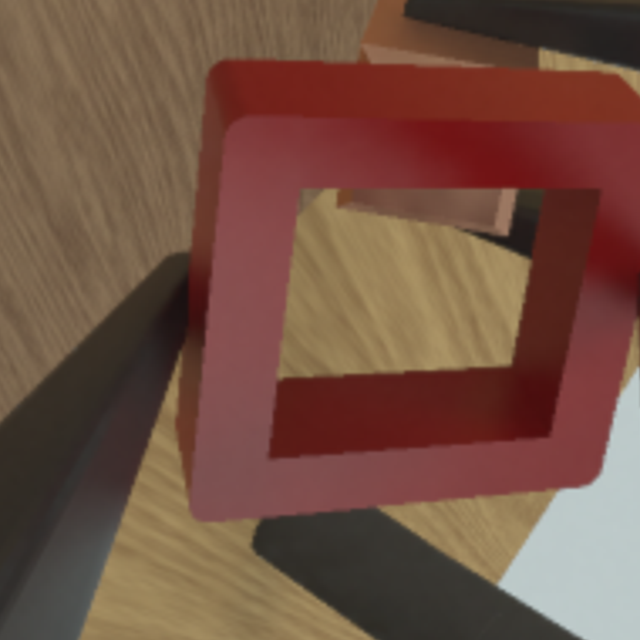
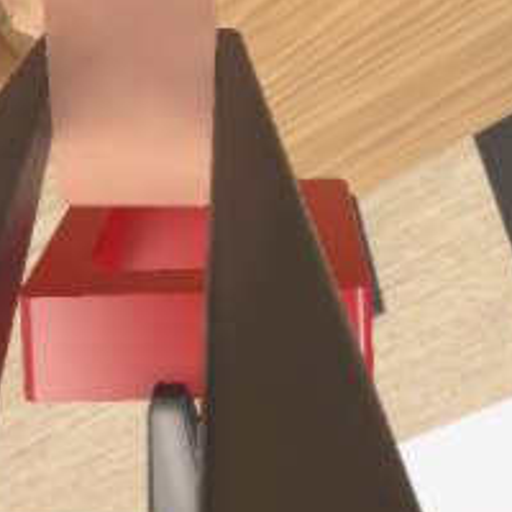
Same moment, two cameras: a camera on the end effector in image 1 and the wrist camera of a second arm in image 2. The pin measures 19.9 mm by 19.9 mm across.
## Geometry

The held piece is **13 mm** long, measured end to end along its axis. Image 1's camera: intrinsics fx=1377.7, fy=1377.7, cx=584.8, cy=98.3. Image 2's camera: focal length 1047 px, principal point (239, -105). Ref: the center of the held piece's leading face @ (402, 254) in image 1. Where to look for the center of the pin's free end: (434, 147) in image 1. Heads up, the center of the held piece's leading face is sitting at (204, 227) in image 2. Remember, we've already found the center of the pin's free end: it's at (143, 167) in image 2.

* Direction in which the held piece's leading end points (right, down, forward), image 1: [-0.35, -0.40, 0.84]
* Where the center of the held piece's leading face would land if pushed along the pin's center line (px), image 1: (411, 211)
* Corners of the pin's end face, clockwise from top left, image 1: (372, 65), (520, 91), (494, 226), (351, 202)
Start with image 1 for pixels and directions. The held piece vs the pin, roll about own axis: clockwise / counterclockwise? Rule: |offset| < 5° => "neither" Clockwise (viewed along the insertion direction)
neither
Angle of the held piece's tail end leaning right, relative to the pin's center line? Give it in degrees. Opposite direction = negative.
+20
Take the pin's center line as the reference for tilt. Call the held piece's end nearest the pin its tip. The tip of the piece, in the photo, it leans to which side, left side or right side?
left
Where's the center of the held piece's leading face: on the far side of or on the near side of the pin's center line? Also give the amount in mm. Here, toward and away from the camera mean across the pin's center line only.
8.1 mm to the far side
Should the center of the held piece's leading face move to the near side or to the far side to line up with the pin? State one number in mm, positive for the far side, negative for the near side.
-8.1
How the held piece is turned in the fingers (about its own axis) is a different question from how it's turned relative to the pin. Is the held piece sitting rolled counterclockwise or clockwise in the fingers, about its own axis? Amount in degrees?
9° clockwise
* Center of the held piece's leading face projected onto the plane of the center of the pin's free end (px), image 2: (203, 161)
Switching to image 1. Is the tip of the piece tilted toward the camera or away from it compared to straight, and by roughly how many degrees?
Toward the camera, 2°
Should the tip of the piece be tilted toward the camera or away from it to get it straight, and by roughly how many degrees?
Away from the camera, 2°
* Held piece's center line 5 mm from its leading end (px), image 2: (205, 262)
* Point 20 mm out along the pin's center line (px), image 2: (148, 284)
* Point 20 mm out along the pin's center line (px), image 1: (421, 222)
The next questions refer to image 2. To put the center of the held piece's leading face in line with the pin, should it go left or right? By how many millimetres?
8.1 mm left
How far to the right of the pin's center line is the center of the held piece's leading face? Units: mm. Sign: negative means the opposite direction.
+8.1
